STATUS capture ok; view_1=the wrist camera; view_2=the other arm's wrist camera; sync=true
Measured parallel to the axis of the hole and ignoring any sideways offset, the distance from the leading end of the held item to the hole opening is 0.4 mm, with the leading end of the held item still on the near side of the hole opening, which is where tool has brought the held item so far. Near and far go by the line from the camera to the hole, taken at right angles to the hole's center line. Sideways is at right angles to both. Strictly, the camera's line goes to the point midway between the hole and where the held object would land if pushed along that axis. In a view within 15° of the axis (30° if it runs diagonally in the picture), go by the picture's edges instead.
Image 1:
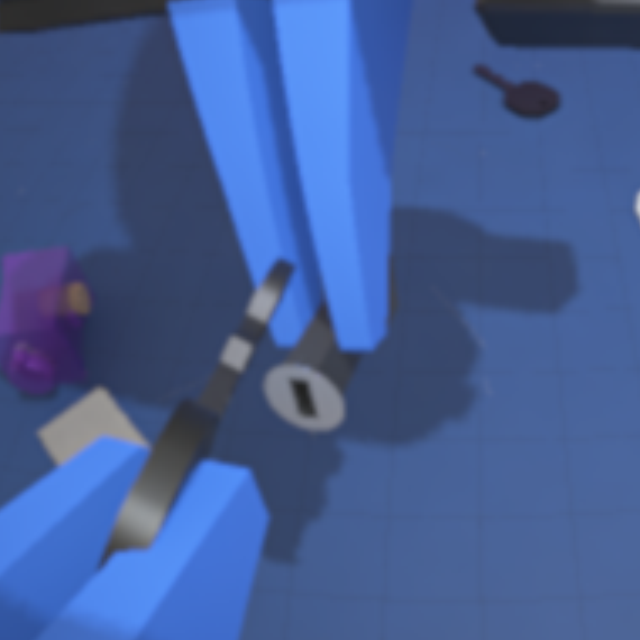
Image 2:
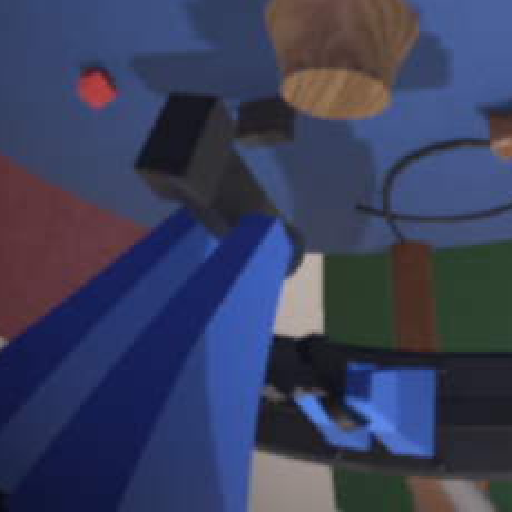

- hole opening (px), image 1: [303, 398]
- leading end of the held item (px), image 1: [286, 265]
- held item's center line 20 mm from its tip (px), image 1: [228, 372]
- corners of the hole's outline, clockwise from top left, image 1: [288, 377], [308, 380], [319, 419], [299, 416]
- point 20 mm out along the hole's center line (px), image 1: [255, 488]
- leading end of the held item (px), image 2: [259, 381]
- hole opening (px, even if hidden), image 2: [271, 251]
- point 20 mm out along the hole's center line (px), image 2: [306, 287]
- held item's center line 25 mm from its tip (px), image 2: [310, 382]
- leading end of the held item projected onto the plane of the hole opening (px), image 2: [258, 380]
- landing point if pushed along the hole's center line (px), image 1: [287, 264]
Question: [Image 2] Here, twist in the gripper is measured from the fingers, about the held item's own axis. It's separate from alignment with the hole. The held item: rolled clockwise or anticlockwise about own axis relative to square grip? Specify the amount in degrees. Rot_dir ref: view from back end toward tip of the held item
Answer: 30° clockwise
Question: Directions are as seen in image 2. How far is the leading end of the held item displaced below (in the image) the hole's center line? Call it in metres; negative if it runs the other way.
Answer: +0.0254
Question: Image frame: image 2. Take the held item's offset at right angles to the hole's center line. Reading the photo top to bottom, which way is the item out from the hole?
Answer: Toward the bottom
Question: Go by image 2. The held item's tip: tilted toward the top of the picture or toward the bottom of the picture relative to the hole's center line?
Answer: down
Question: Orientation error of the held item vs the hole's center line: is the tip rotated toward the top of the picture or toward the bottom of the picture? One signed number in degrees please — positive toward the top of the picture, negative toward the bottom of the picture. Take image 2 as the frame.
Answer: -10
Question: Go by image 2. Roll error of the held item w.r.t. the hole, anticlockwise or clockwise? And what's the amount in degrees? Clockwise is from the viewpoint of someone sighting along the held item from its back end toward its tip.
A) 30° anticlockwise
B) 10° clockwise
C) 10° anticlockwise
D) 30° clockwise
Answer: D
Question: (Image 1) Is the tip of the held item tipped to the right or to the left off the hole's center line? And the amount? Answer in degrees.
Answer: 5° left
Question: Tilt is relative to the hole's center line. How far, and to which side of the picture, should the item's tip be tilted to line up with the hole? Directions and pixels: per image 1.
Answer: 5° to the right
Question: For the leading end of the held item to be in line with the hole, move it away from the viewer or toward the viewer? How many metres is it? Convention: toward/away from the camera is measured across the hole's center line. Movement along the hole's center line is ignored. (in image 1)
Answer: 0.0222 m away
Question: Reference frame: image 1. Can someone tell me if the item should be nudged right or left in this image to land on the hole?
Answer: It should be nudged right.
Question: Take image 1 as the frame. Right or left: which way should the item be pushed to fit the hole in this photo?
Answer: It should be pushed to the right.
